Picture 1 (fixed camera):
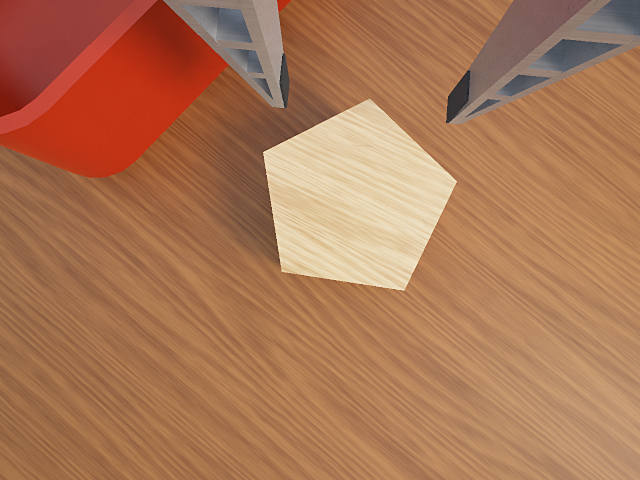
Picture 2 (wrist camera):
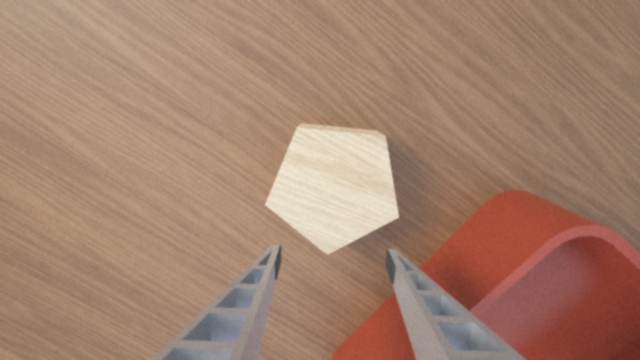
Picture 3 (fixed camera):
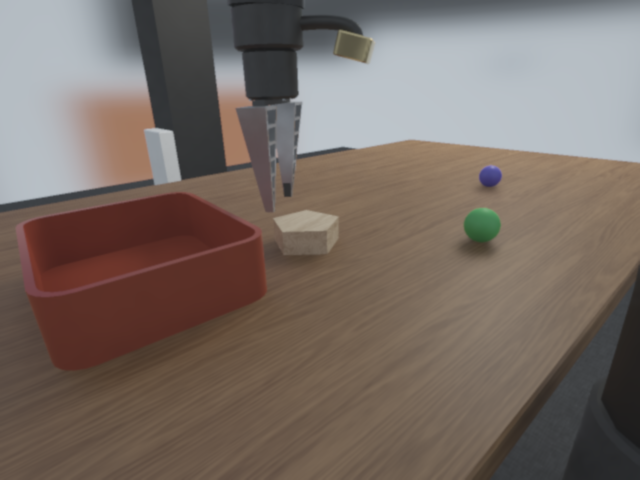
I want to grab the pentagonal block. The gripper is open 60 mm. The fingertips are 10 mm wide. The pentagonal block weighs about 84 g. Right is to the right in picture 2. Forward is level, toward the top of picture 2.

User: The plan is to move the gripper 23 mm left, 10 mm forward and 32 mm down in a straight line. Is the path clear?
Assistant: No
